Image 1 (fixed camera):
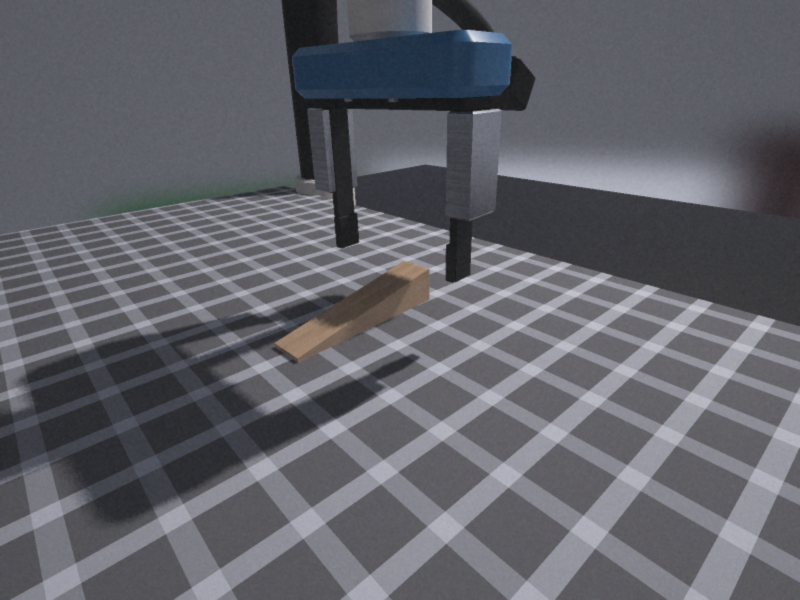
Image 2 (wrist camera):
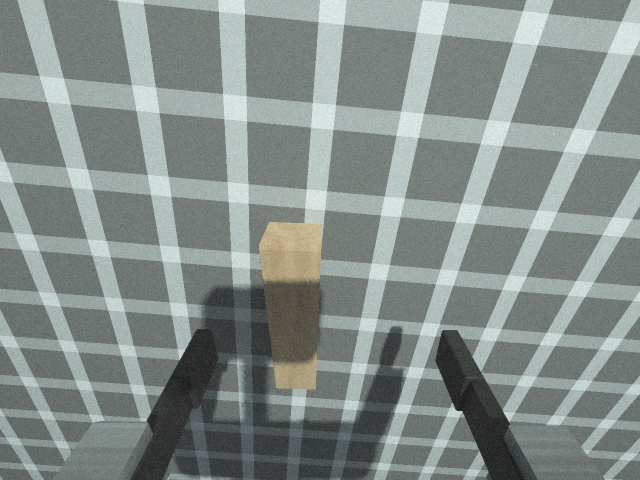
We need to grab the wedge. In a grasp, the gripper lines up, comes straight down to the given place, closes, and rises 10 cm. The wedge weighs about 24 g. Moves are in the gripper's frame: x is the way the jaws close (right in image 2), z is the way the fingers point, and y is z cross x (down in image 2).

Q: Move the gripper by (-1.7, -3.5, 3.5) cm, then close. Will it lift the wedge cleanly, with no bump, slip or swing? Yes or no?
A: Yes

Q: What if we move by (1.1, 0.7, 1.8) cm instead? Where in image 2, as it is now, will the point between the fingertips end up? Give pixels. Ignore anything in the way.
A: (349, 326)

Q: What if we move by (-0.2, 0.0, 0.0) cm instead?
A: (320, 344)

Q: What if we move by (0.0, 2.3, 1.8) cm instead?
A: (325, 351)
